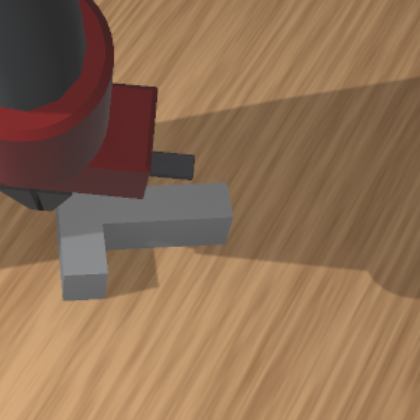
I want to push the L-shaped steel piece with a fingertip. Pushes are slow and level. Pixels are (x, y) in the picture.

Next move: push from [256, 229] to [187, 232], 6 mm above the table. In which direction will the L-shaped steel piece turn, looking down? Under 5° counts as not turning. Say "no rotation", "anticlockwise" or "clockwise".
no rotation
